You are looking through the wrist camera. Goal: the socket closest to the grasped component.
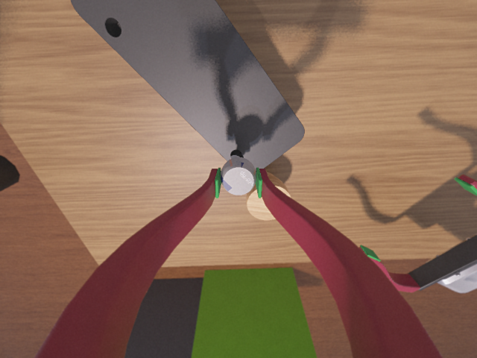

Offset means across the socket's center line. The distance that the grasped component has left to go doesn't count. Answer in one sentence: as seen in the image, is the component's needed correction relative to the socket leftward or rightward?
Its needed correction is leftward.

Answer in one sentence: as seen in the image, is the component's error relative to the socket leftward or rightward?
Its error is rightward.

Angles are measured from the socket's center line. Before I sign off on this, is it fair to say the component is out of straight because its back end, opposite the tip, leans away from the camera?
No
